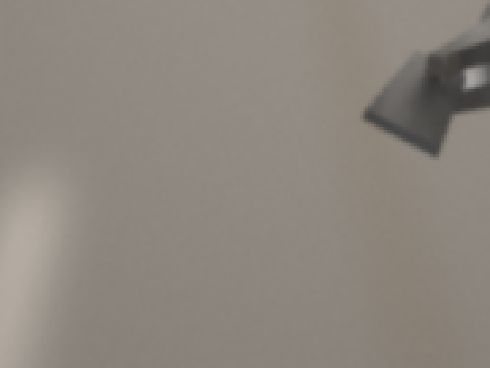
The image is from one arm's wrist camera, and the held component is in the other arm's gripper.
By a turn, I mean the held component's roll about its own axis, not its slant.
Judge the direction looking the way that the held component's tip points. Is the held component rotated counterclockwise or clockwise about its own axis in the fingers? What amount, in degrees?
16° counterclockwise
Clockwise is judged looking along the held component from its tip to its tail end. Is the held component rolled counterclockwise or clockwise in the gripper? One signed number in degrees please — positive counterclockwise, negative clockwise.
-16
